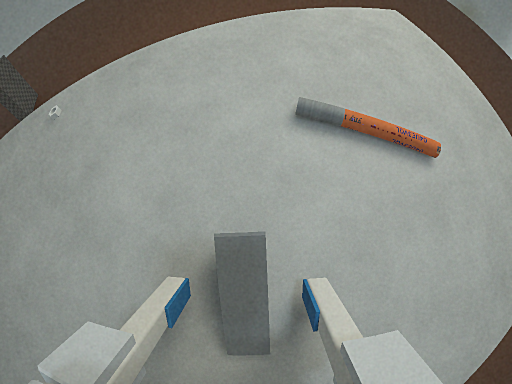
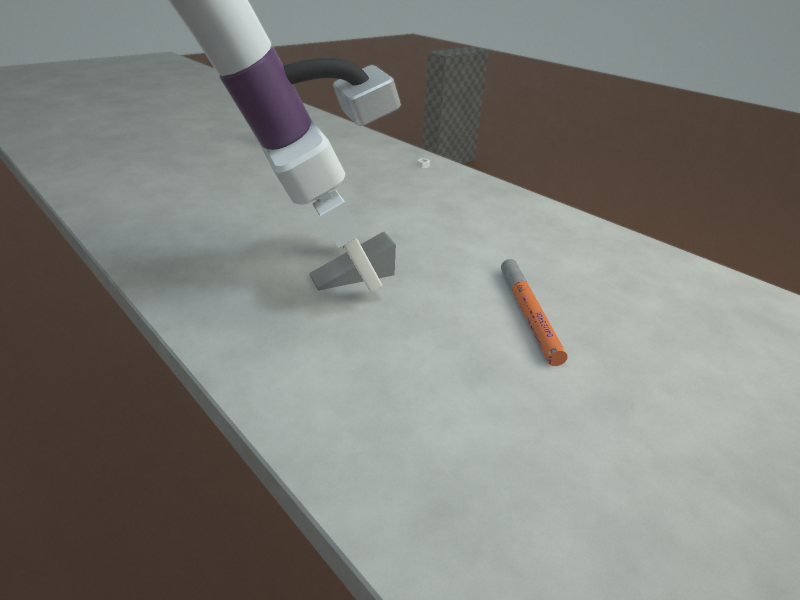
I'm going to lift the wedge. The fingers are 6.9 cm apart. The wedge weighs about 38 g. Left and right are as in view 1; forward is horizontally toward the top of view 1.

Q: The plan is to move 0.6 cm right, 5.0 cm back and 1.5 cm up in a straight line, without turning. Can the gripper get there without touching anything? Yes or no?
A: Yes
